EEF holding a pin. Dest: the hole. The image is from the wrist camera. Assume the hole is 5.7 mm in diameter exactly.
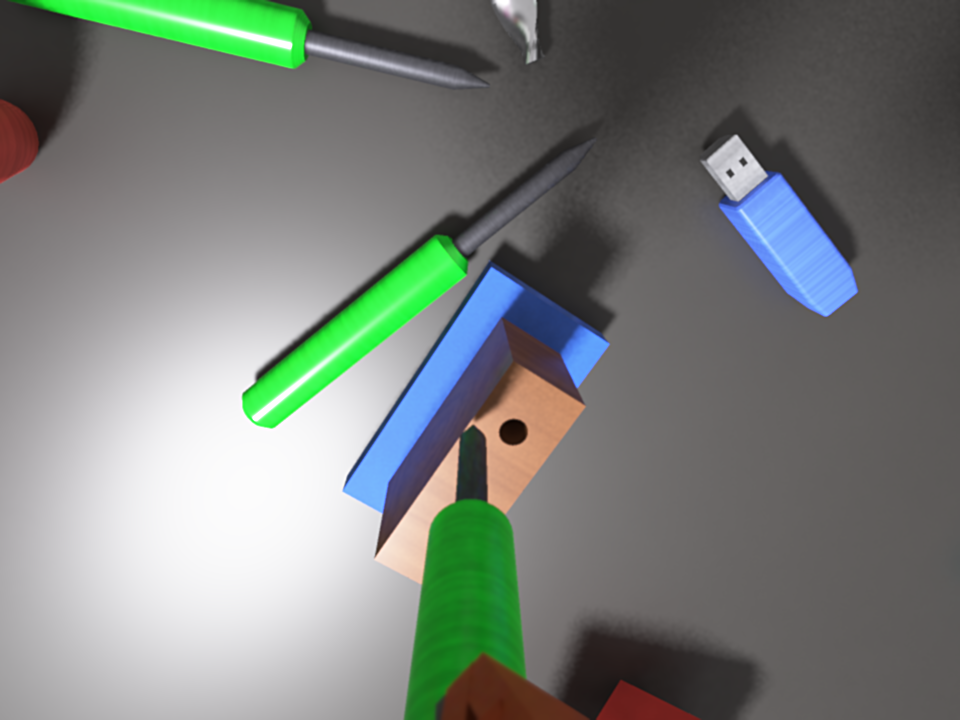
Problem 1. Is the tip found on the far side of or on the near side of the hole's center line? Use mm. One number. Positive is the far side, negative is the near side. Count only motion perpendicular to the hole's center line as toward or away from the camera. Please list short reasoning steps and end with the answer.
Tip at [473, 426], hole at [513, 432]
Gap along the axis ≈ 1.2 mm
Pushed straight in, it lands at [473, 423]
Its miss has a component of 14.0 px to the near side
Scale that way ≈ 4.83 px/mm
Offset = 14.0 / 4.83 = 2.9 mm
Final answer: -2.9

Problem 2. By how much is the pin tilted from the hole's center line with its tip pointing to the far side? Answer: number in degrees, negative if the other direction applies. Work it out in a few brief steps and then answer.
If it were straight, the pin would be seen about 23° from end-on
It's seen about 22° from end-on
Its back end leans 23 - 22 = 1° to the near side, so its tip points to the far side
Final answer: 1

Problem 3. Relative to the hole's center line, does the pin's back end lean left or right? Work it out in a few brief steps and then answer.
Tip at [473, 426]
50 mm back along its center line: [470, 578]
If it were straight, that would be at [485, 590]
The difference has a component of 13.2 px left
At about 8.27 px/mm, that's 13.2 / 8.27 = 1.6 mm
Its back end leans asin(1.6 / 50) = 2° that way, so its tip points right
Final answer: Left
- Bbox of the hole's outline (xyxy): [498, 418, 528, 445]
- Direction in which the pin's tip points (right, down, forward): [0.00, -0.28, 0.96]
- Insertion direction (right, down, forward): [-0.04, -0.31, 0.95]
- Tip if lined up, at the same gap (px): [513, 434]
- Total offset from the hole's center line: 8.0 mm
